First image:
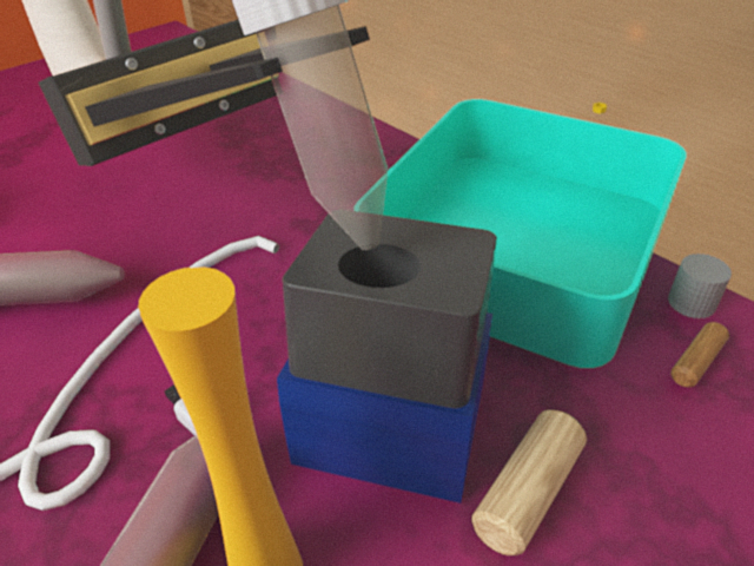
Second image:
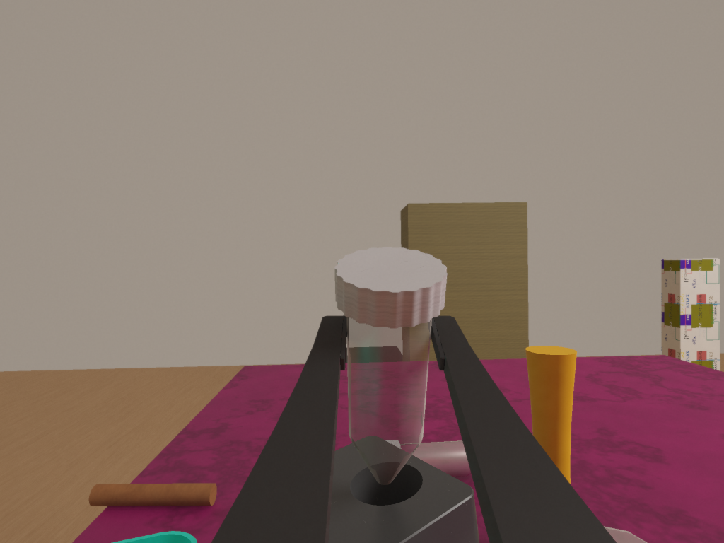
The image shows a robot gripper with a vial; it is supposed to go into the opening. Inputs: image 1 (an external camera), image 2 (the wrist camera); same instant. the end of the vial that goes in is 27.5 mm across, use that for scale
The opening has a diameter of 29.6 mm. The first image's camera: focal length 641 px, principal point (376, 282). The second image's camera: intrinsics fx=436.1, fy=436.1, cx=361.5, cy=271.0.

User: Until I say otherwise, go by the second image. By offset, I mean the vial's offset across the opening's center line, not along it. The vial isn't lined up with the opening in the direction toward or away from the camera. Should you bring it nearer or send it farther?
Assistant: Farther
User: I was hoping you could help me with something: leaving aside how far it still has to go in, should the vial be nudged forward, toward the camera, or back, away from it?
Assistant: back
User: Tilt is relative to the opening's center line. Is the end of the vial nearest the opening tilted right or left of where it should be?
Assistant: left
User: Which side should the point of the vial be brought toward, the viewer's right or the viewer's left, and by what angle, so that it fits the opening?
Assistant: The viewer's right, 7°
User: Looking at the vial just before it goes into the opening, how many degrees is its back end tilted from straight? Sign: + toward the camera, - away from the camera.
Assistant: +19°
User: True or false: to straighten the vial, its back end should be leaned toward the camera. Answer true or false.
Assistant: false
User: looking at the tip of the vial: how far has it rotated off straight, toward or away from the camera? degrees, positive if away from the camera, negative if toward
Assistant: +19°
